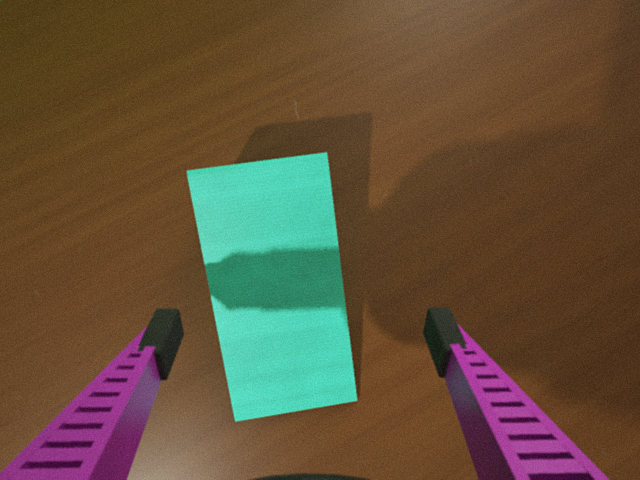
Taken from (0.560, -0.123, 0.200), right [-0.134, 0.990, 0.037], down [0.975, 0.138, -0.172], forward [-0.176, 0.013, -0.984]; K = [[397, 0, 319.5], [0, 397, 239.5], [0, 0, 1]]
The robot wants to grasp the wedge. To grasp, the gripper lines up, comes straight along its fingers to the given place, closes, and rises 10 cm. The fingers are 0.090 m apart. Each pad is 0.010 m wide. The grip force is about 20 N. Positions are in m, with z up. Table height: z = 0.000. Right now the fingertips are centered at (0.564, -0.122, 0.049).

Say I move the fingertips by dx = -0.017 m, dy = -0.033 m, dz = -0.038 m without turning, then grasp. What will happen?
A finger hits the wedge on the way in.
